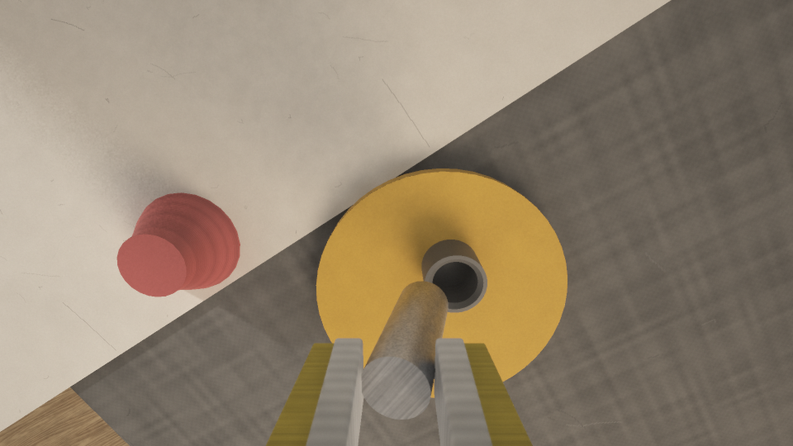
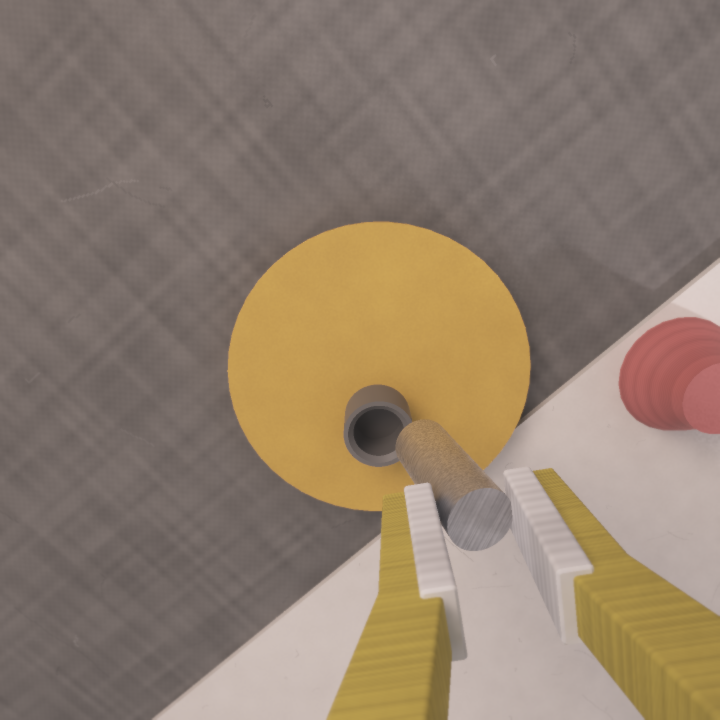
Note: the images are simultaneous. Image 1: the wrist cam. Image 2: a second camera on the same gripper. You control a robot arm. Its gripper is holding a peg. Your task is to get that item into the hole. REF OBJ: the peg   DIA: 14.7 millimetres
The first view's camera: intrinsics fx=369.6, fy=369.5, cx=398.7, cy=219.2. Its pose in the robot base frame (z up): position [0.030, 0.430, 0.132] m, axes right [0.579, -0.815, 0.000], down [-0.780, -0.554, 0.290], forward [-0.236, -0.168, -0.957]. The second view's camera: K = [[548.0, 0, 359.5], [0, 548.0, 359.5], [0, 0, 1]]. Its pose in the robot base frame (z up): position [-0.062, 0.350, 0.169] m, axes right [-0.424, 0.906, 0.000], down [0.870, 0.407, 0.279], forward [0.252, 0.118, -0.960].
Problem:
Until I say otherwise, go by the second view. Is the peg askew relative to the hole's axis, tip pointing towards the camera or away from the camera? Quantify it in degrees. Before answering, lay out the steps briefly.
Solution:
Tip at [421, 444]
30 mm back along its center line: [466, 501]
If it were straight, that would be at [436, 503]
The difference has a component of 4.7 px away from the camera
At about 4.05 px/mm, that's 4.7 / 4.05 = 1.2 mm
Its rear end leans asin(1.2 / 30) = 2° that way, so its tip points towards the camera
=> 2° towards

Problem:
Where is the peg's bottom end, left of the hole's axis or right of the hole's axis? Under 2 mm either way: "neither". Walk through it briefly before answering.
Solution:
Tip at [421, 444], hole at [379, 434]
Gap along the axis ≈ 11.8 mm
Pushed straight in, it lands at [417, 427]
Its miss has a component of 38.9 px right
Scale that way ≈ 3.44 px/mm
Offset = 38.9 / 3.44 = 11.3 mm
=> right

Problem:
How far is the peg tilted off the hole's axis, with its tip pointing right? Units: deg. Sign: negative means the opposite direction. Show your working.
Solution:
Tip at [421, 444]
30 mm back along its center line: [466, 501]
If it were straight, that would be at [436, 503]
The difference has a component of 30.2 px right
At about 4.61 px/mm, that's 30.2 / 4.61 = 6.6 mm
Its rear end leans asin(6.6 / 30) = 13° that way, so its tip points left
=> -13
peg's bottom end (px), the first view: [423, 304]
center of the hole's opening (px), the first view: [455, 284]
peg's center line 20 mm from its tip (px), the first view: [410, 341]
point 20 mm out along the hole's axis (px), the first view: [466, 318]
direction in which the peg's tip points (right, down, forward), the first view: [0.22, -0.24, 0.95]
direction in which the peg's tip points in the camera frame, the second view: [-0.22, -0.27, 0.94]
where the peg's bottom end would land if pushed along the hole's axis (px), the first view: [421, 285]
